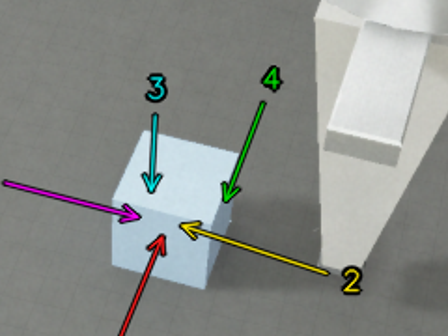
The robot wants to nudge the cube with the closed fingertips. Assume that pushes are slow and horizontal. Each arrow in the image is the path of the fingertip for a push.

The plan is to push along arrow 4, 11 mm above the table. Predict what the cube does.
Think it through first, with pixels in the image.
The push goes from (263, 103) to (225, 200).
In the image, it goes mostly down.
The center of mass is at (174, 210). Projected to the push's height, it's at (173, 215).
The push's line passes right of the center of mass.
Pushing down, right of the center of mass, turns it clockwise.
Answer: It slides, and turns clockwise by about 20° (seen from above).
